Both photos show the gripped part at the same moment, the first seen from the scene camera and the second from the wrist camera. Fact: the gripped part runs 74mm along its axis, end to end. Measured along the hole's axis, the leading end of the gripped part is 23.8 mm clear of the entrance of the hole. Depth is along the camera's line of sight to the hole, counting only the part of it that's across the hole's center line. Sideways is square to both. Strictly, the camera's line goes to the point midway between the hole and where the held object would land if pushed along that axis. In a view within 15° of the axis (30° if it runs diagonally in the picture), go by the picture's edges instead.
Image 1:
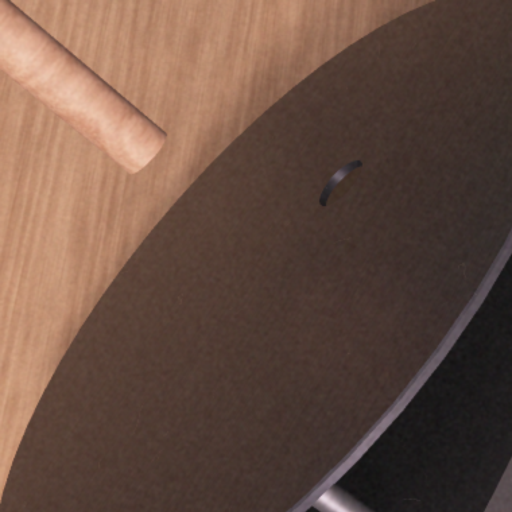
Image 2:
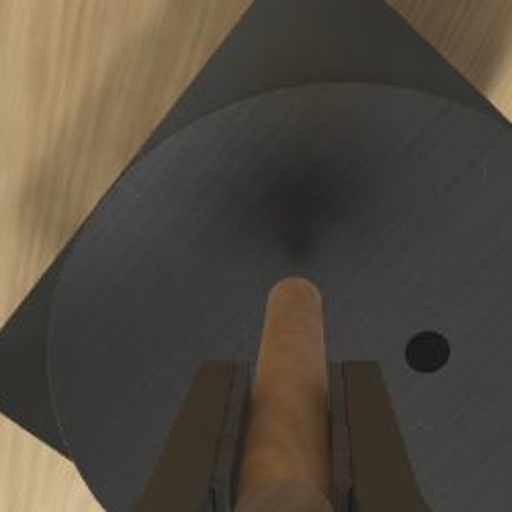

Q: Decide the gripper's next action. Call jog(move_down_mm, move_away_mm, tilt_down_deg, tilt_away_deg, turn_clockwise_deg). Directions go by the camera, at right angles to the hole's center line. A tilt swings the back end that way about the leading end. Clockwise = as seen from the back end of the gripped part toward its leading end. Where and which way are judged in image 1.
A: jog(-21.4, -34.6, 0, 1, 0)
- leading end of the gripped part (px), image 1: (147,153)
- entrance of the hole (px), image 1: (340,183)
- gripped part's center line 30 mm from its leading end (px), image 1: (29,55)
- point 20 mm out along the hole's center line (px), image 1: (267,117)
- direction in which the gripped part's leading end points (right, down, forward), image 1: [0.61, 0.58, 0.54]
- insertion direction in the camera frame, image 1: [0.61, 0.58, 0.54]
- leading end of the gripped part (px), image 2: (294,302)
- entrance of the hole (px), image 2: (427,352)
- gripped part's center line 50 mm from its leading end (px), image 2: (289,416)
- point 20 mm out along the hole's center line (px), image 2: (441,386)
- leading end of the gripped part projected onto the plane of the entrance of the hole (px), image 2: (297,271)
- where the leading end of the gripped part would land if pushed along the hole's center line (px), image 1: (231,222)
